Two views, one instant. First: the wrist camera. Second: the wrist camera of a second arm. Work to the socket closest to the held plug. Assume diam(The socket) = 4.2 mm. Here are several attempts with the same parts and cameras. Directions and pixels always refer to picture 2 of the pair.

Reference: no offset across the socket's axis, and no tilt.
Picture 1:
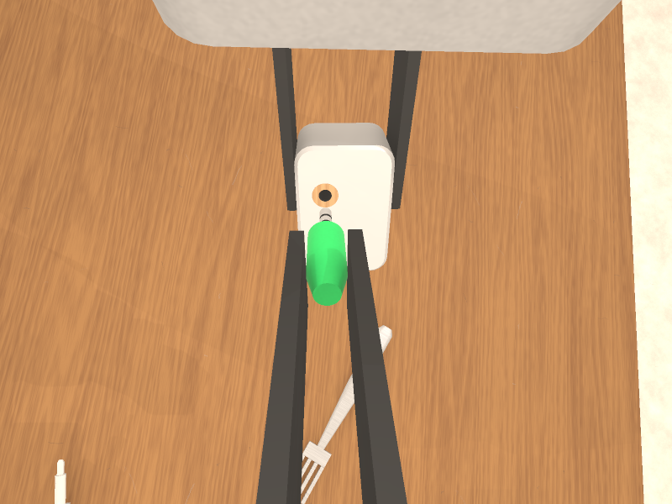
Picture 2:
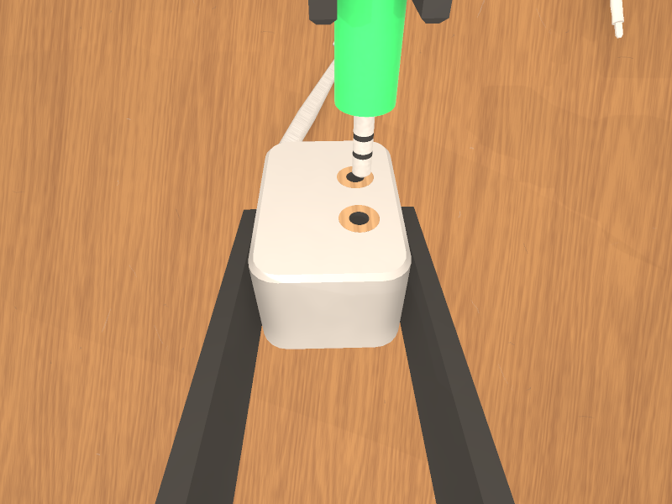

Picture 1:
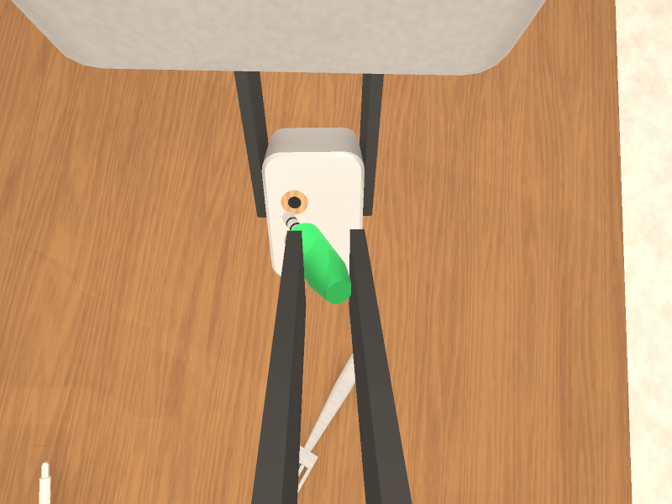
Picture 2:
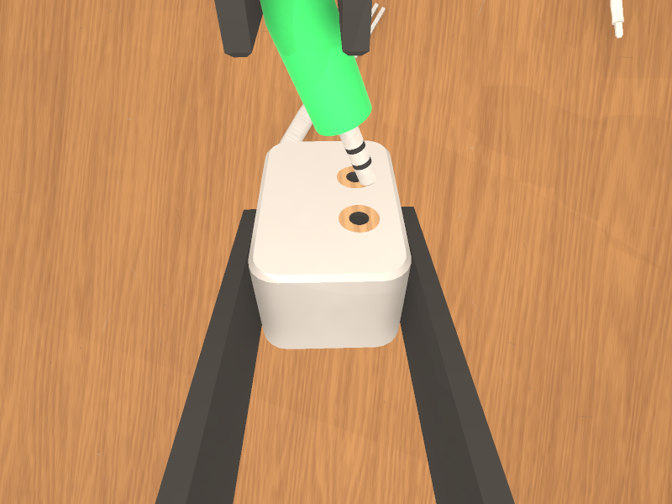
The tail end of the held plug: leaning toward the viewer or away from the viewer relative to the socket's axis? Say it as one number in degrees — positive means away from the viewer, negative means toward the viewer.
-3
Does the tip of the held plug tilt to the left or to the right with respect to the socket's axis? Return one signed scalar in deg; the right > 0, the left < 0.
+21
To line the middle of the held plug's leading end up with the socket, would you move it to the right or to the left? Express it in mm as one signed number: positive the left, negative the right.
+1.6
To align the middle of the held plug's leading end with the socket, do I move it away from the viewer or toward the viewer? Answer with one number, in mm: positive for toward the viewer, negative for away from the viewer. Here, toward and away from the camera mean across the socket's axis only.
-0.6
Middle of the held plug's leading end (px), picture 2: [369, 181]
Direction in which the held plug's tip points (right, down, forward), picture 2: [0.36, 0.63, 0.68]
